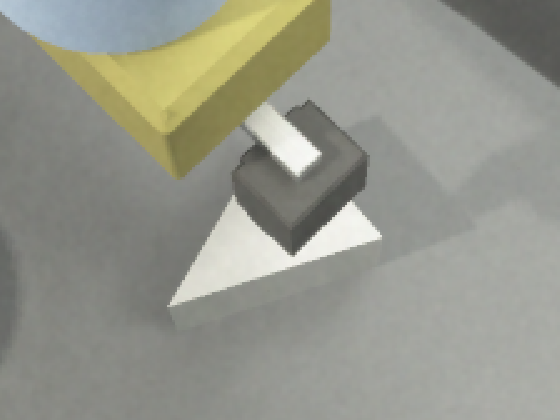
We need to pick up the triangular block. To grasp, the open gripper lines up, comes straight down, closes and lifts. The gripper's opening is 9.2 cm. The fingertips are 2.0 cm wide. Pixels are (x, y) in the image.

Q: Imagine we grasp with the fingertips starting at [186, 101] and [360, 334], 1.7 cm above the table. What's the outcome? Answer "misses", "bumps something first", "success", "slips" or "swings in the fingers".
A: success
